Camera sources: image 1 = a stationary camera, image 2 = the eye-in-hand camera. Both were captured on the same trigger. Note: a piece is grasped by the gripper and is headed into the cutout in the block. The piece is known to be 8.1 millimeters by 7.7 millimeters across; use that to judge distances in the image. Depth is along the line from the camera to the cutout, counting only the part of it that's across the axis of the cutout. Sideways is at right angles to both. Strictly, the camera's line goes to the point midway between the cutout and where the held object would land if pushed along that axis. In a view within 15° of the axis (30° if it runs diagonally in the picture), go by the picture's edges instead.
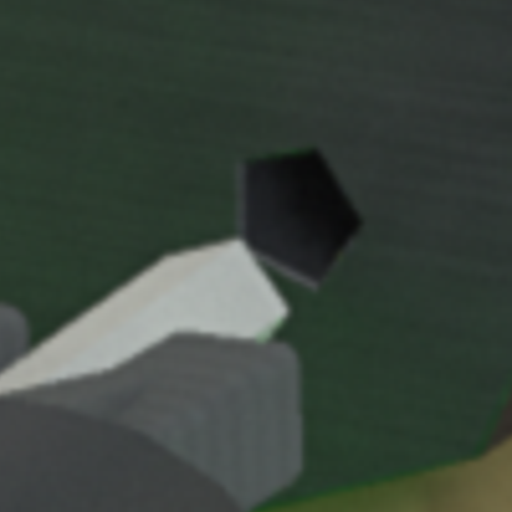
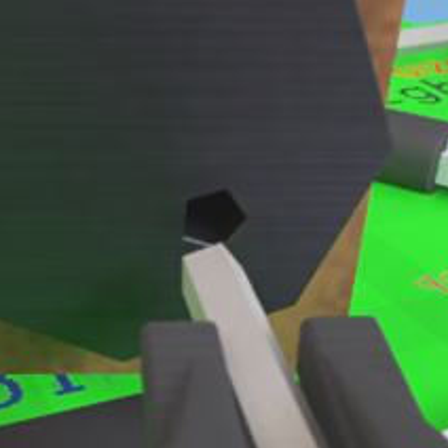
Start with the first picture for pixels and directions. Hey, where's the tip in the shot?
x=221, y=303
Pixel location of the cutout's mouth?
x=295, y=214
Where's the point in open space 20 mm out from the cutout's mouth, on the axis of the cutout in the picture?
x=132, y=307
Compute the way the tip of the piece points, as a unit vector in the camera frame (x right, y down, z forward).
[0.37, -0.29, 0.88]
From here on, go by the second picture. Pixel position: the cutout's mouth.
x=212, y=219
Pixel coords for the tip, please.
x=209, y=271
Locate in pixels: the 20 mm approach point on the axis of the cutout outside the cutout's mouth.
x=234, y=298
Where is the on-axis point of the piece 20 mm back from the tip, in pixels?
x=247, y=360
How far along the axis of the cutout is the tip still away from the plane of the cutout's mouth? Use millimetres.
7.4 mm
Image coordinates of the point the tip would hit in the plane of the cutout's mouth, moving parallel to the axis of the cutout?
x=203, y=244
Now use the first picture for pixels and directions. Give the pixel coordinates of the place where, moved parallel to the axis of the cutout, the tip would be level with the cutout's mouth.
x=279, y=269
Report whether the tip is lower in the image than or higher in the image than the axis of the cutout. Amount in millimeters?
lower, 2.4 mm
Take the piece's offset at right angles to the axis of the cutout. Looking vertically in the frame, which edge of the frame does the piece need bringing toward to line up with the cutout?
The top edge
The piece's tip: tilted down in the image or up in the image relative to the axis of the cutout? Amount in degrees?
up, 3 degrees
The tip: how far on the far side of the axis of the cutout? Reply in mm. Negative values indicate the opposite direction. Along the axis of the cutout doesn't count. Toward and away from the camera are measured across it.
3.0
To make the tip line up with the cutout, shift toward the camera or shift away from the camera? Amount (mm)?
toward, 3.0 mm
